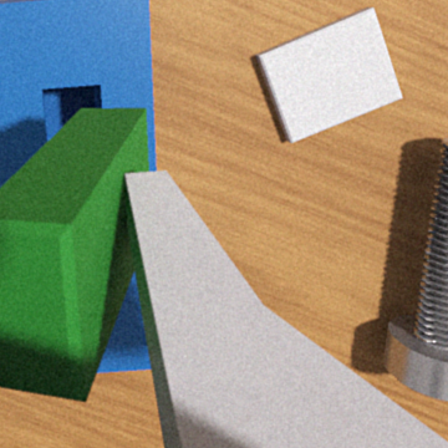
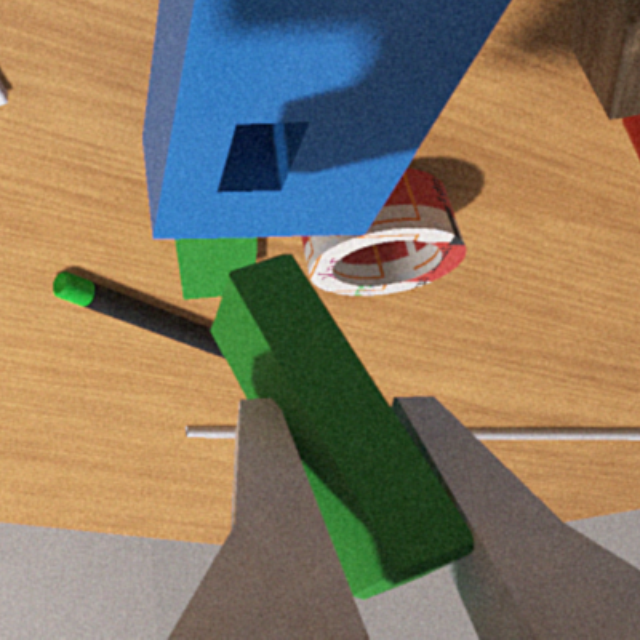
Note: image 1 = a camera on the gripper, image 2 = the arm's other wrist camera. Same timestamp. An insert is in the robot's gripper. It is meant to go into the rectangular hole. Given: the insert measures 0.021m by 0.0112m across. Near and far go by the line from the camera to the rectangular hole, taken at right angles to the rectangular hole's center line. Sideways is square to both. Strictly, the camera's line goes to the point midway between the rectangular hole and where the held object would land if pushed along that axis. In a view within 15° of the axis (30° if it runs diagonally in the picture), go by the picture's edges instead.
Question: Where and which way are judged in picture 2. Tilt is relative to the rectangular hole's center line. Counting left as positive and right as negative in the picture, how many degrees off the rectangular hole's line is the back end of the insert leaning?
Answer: -19°

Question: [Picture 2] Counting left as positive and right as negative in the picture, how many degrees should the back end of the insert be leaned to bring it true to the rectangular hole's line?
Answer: 19°

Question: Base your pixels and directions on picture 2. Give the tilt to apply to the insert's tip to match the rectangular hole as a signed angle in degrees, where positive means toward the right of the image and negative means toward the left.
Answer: +19°

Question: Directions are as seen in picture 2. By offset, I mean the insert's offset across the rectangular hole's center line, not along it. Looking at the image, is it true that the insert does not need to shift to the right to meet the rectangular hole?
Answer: No

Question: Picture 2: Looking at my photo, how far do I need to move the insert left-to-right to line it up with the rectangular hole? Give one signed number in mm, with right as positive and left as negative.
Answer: +7 mm
